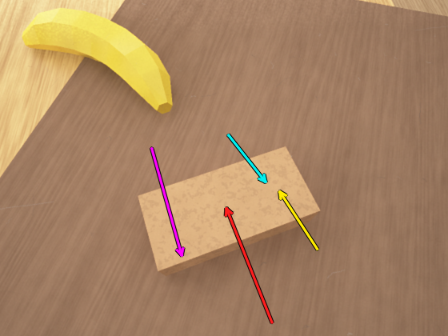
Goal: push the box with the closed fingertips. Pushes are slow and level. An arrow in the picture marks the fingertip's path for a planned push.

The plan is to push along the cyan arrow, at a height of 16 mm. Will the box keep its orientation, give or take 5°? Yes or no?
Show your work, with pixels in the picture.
The push goes from (228, 135) to (265, 181).
In the picture, it goes mostly down.
The center of mass is at (227, 209).
The push's line passes right of the center of mass.
Pushing down, right of the center of mass, turns it clockwise.
Answer: No
